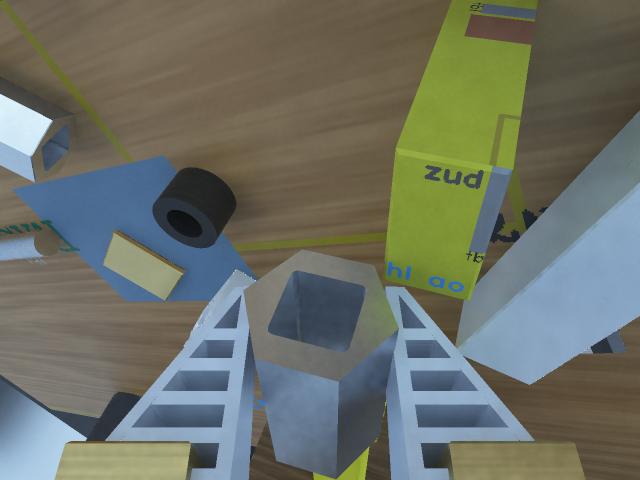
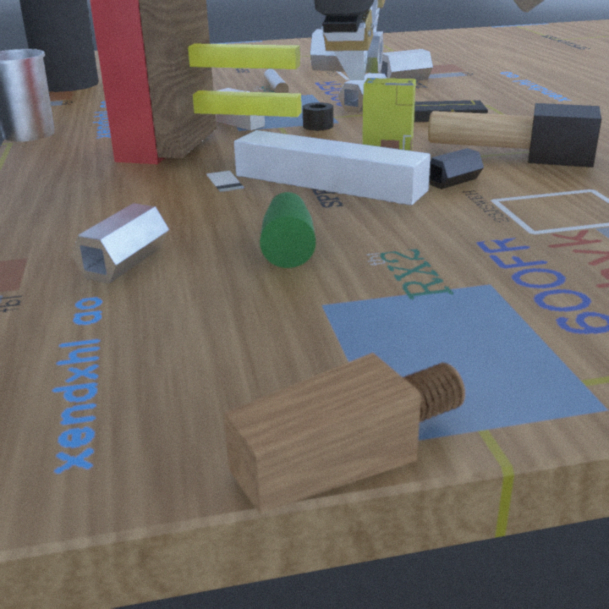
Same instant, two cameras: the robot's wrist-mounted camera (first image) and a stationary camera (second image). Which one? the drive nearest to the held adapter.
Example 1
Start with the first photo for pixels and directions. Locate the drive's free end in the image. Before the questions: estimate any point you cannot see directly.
(342, 424)
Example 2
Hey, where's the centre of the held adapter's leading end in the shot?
(321, 419)
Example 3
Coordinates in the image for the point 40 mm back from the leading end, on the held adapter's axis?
(318, 317)
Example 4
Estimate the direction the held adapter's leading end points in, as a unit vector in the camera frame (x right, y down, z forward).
[0.01, 0.67, 0.74]
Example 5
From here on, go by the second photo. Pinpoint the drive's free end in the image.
(297, 57)
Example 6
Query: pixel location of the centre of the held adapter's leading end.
(314, 49)
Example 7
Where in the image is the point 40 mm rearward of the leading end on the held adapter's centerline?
(376, 52)
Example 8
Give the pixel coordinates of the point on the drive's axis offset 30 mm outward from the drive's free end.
(344, 58)
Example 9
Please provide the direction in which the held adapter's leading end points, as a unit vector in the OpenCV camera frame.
[-0.97, -0.11, 0.20]
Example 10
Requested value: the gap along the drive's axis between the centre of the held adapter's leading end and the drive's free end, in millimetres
10.0 mm
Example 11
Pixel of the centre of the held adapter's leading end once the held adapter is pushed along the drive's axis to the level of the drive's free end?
(299, 49)
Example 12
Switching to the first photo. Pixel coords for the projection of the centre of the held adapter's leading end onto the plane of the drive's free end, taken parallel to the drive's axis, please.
(322, 436)
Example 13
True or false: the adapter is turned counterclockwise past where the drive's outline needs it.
True
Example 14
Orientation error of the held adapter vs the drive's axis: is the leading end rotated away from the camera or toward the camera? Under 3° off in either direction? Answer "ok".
ok
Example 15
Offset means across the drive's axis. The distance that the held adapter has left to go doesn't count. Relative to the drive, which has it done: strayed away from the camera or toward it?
toward
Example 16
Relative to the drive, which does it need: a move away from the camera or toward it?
away
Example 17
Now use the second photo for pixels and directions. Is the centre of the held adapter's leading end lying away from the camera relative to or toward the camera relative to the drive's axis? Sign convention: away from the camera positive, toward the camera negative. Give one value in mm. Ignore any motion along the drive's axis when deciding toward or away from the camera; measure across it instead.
2.7
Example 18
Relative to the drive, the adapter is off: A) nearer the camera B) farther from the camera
B
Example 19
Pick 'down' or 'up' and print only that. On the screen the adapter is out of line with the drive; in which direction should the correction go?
down
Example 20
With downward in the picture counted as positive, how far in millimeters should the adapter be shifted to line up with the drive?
+4.8 mm
